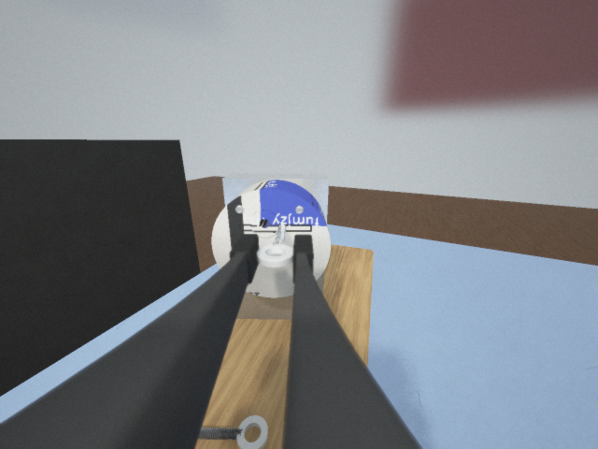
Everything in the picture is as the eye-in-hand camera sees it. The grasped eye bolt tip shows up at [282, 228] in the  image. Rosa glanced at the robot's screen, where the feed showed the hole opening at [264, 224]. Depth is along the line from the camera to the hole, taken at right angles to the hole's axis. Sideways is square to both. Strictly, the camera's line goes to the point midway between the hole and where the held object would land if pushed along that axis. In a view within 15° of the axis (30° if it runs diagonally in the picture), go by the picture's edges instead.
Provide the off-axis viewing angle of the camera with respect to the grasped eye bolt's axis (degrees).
21°
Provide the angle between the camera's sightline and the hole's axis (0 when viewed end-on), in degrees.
22°
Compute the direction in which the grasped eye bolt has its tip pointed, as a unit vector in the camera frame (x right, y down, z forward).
[0.02, -0.34, 0.94]
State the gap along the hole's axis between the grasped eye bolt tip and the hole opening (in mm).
7.1 mm
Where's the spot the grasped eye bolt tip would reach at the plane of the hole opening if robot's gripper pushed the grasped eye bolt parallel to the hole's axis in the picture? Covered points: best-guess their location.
[282, 224]
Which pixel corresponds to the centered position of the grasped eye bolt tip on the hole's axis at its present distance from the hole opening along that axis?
[262, 227]
